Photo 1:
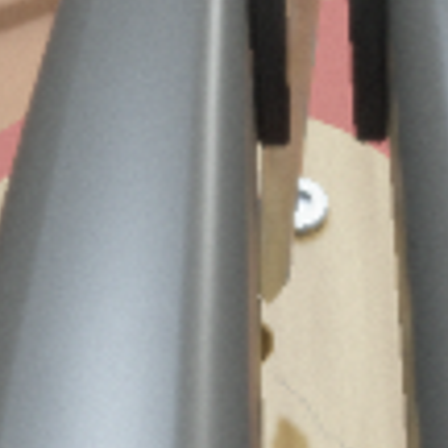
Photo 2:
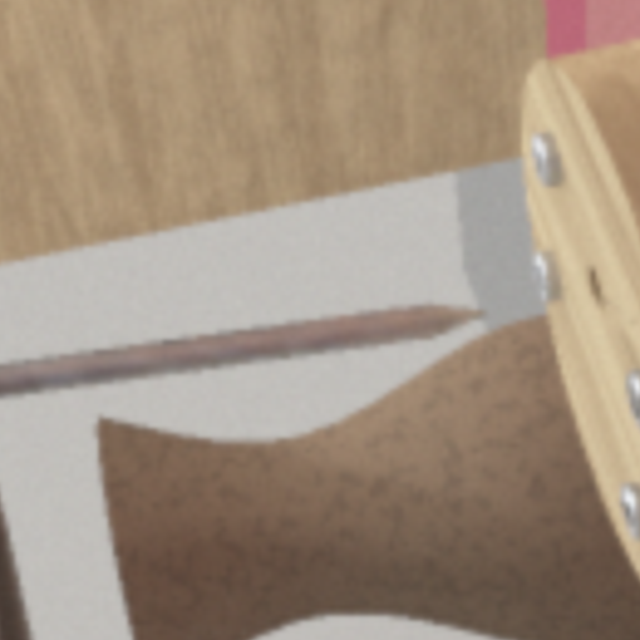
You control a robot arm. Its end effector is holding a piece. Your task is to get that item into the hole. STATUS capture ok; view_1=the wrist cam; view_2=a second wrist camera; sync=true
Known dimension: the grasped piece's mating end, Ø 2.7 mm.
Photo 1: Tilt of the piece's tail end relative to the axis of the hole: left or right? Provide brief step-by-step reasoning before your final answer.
Tip at (267, 302)
30 mm back along its center line: (291, 67)
If it were straight, that would be at (249, 67)
The difference has a component of 41.7 px right
At about 16.24 px/mm, that's 41.7 / 16.24 = 2.6 mm
Its tail end leans asin(2.6 / 30) = 5° that way, so its tip points left
Final answer: right

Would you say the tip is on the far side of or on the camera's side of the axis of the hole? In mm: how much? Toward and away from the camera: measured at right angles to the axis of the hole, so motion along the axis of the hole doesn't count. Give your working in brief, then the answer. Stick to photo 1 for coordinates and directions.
Photo 1: tip at (267, 302), hole at (246, 342)
Photo 2: tip at (484, 313), hole at (595, 290)
Let g be the gap along the axis, d the offset away from photo 1's camera, and s the offset to the right in photo 1
s ≈ 1.8 mm
In photo 1 it looks 2.5 mm out along the axis: 0.45 g + 0.89 d - 0.01 s = 2.5
In photo 2 it looks 8.1 mm out along the axis: 0.98 g + 0.12 d - 0.14 s = 8.1
Solving: g = 8.7 mm, d = -1.6 mm
Final answer: camera's side, 1.6 mm
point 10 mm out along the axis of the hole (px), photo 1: (240, 275)
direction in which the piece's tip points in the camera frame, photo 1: [-0.06, 0.69, 0.72]
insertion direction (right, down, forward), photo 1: [0.02, 0.69, 0.72]
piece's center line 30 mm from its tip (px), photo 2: (98, 367)
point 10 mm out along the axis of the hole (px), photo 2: (463, 315)
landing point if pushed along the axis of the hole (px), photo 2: (601, 291)
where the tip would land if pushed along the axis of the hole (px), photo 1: (272, 360)
